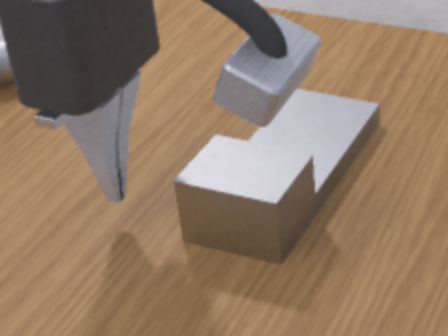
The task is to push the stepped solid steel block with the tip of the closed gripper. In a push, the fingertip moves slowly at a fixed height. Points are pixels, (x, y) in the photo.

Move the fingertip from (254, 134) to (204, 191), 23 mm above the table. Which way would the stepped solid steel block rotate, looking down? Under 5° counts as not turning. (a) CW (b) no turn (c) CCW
c
